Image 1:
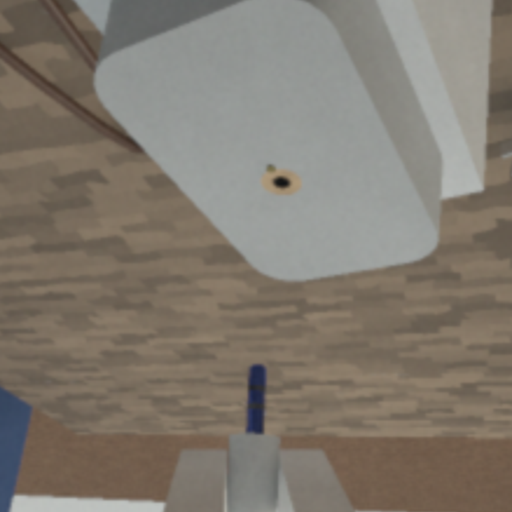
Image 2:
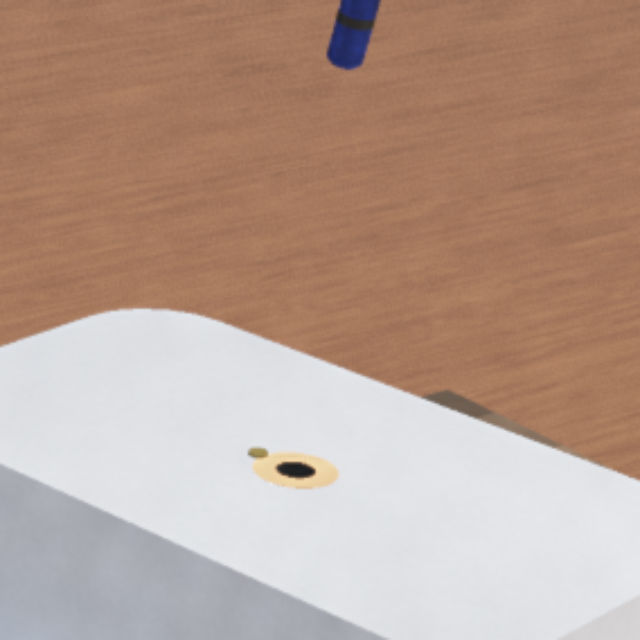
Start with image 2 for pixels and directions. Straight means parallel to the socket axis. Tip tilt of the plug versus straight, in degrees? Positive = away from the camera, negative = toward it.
+8°

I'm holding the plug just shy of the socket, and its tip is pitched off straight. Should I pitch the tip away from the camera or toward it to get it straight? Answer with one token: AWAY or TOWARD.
TOWARD

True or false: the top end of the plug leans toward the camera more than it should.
True

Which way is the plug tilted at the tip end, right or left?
Left
